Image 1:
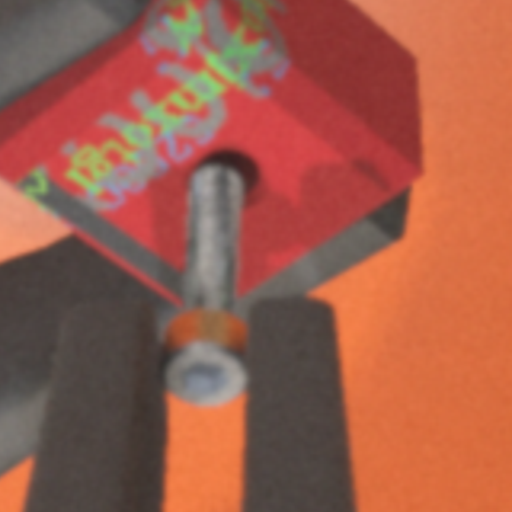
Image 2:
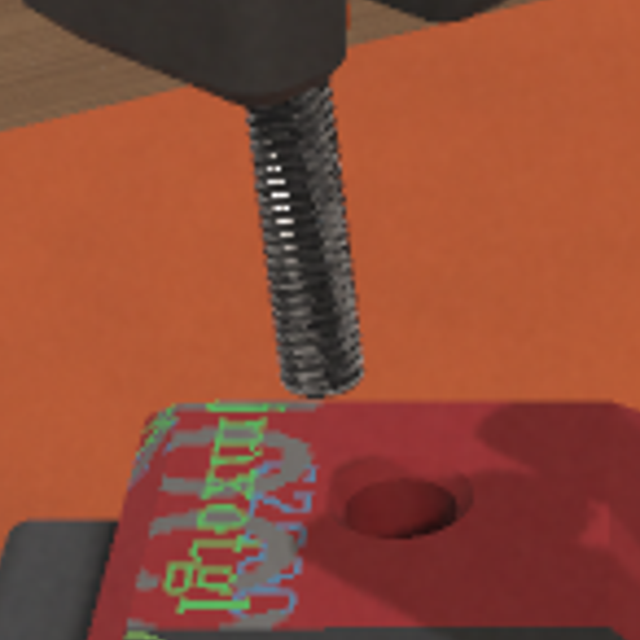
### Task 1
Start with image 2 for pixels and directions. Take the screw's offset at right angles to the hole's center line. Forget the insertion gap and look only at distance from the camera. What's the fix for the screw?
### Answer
Move it toward the camera.

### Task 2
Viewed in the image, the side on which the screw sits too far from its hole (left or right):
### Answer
Left

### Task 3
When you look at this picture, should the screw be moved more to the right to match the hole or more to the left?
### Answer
right

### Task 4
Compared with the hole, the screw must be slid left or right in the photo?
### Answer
Right

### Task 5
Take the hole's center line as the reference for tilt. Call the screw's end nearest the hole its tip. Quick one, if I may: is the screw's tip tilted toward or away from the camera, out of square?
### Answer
Toward

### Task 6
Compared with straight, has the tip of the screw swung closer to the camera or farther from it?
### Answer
closer

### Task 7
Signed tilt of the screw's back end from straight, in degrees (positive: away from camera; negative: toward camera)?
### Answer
+3.0°

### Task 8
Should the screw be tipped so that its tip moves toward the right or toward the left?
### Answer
Its tip should move toward the left.

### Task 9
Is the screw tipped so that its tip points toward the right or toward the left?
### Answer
Its tip points toward the right.

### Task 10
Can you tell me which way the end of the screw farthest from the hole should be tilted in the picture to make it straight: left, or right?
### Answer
Right
